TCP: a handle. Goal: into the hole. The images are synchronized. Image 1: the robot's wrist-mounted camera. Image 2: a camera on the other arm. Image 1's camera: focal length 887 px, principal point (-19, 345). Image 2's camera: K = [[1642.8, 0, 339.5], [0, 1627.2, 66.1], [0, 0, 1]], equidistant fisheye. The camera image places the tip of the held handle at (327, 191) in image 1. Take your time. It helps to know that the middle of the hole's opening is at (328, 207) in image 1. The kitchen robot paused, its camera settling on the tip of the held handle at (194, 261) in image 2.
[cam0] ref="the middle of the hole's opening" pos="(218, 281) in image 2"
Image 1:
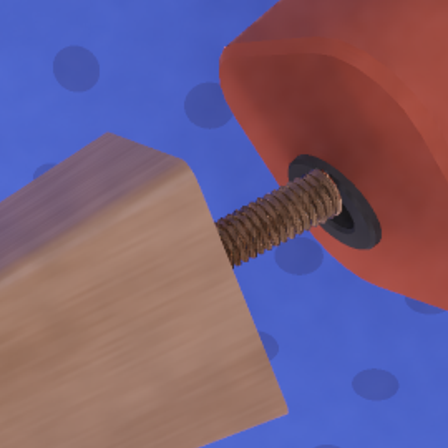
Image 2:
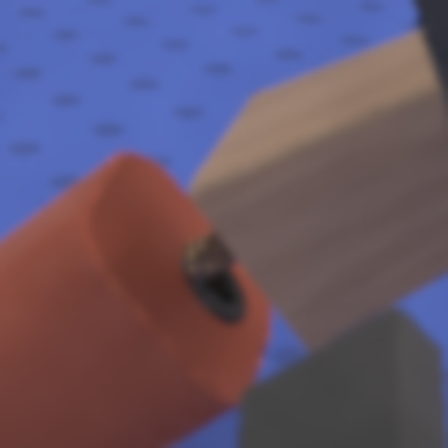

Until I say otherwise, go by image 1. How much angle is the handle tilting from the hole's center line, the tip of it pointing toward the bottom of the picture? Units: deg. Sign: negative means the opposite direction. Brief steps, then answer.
Tip at (327, 191)
30 mm back along its center line: (89, 315)
If it were straight, that would be at (122, 364)
The difference has a component of 59.5 px toward the top of the picture
At about 8.88 px/mm, that's 59.5 / 8.88 = 6.7 mm
Its back end leans asin(6.7 / 30) = 13° that way, so its tip points toward the bottom of the picture
=> 13

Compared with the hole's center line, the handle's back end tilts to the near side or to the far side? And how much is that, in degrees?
near side, 1°

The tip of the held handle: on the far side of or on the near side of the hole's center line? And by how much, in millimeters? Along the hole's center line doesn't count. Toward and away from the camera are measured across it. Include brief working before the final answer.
Image 1: tip at (327, 191), hole at (328, 207)
Image 2: tip at (194, 261), hole at (218, 281)
Let g be the gap along the axis, d the offset away from image 1's camera, and s the offset downward in image 1
s ≈ -1.4 mm
In image 1 it looks -1.1 mm out along the axis: 0.94 g + 0.34 d = -1.1
In image 2 it looks -4.4 mm across the axis (down is positive): 0.73 d - 0.69 s = -4.4
Solving: g = 1.5 mm, d = -7.4 mm
=> near side, 7.4 mm
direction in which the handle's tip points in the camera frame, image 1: [0.89, -0.46, -0.03]
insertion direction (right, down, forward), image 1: [0.76, -0.65, -0.03]
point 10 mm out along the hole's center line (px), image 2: (269, 247)
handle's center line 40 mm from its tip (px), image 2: (413, 157)
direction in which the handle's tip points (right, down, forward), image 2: [-0.78, 0.41, 0.47]
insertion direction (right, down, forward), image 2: [-0.77, 0.56, 0.30]
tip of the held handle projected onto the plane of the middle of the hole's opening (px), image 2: (186, 266)
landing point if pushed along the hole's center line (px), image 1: (338, 182)
